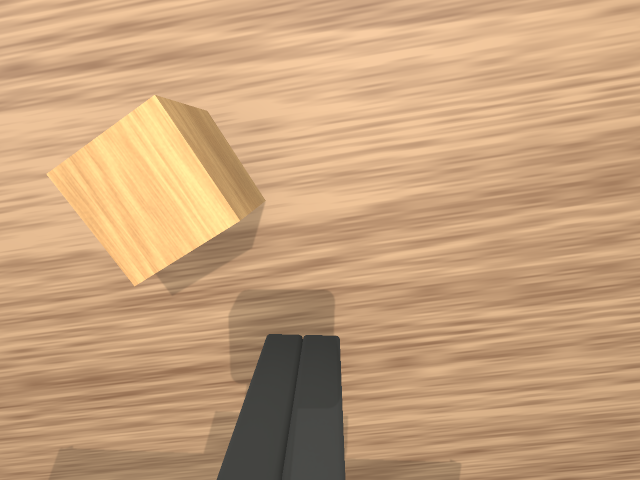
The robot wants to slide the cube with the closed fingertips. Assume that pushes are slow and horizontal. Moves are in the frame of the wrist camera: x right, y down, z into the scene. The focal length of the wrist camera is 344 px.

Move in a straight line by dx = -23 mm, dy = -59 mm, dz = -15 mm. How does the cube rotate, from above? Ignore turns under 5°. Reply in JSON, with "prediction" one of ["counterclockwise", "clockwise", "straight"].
{"prediction": "counterclockwise"}

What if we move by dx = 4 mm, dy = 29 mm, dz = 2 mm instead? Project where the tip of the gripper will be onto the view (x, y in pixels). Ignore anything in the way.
[313, 419]

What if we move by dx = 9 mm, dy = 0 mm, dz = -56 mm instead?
[329, 423]

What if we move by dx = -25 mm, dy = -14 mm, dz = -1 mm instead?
[238, 309]
